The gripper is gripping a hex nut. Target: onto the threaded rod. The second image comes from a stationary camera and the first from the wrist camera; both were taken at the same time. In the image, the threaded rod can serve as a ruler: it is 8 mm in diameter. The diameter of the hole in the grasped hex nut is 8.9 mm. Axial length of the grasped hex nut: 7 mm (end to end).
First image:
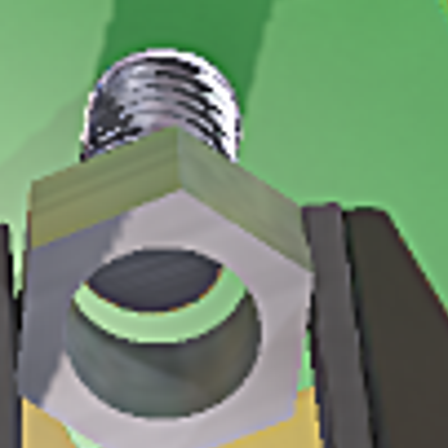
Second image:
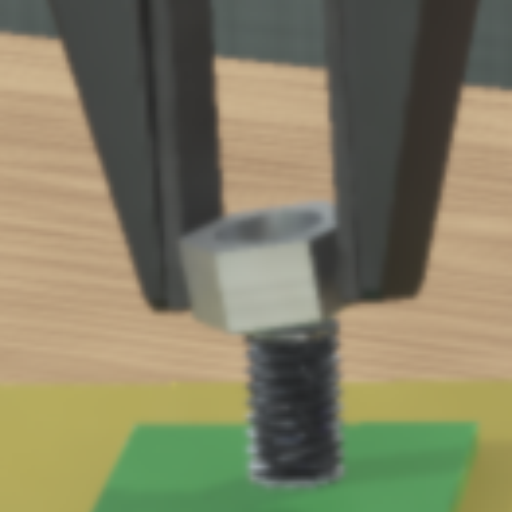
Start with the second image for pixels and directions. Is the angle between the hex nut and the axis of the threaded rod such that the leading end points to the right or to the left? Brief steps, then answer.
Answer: Leading end at (283, 308)
10 mm back along its center line: (262, 187)
If it were straight, that would be at (279, 185)
The difference has a component of 17.3 px to the left
At about 12.58 px/mm, that's 17.3 / 12.58 = 1.4 mm
Its rear end leans asin(1.4 / 10) = 8° that way, so its leading end points to the right
So: Right
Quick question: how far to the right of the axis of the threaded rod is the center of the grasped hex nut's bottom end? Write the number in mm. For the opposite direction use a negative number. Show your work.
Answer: Leading end at (283, 308), threaded rod at (291, 322)
Gap along the axis ≈ 1.1 mm
Pushed straight on, it lands at (284, 322)
Its miss has a component of 7.6 px to the left
Scale that way ≈ 12.53 px/mm
Offset = 7.6 / 12.53 = 0.6 mm
So: -0.6
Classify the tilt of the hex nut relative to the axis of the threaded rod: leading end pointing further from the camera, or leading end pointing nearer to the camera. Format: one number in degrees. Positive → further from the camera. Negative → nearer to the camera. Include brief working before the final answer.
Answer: Leading end at (283, 308)
10 mm back along its center line: (262, 187)
If it were straight, that would be at (279, 185)
The difference has a component of 0.7 px nearer to the camera
At about 2.61 px/mm, that's 0.7 / 2.61 = 0.3 mm
Its rear end leans asin(0.3 / 10) = 2° that way, so its leading end points further from the camera
So: 2
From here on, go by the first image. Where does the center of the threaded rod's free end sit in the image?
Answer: (146, 249)
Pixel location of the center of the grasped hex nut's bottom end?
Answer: (157, 260)
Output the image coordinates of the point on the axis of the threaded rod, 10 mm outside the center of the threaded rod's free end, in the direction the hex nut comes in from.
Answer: (129, 375)
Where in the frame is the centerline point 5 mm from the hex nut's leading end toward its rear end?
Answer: (161, 314)
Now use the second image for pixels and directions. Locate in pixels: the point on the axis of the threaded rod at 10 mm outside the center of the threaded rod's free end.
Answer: (287, 199)
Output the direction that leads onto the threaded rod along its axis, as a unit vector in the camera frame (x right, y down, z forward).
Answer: [0.02, 0.98, 0.21]
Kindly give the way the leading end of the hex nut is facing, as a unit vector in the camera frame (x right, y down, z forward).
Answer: [0.16, 0.96, 0.24]
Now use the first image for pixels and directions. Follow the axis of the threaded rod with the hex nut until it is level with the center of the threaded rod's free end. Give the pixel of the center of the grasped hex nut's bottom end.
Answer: (159, 247)
